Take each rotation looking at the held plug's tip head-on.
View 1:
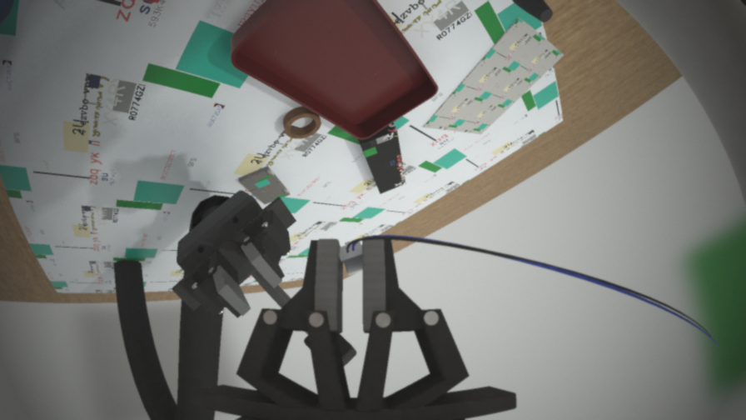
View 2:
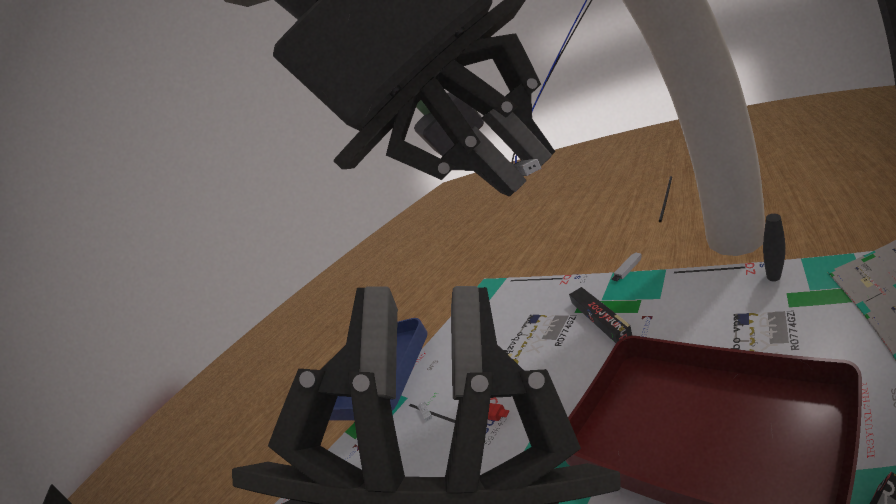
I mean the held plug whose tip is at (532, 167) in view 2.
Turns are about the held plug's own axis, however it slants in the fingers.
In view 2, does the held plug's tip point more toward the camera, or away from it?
Toward
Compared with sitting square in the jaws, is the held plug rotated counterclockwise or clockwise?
Clockwise
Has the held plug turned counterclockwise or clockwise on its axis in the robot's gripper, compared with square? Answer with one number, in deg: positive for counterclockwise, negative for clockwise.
-19
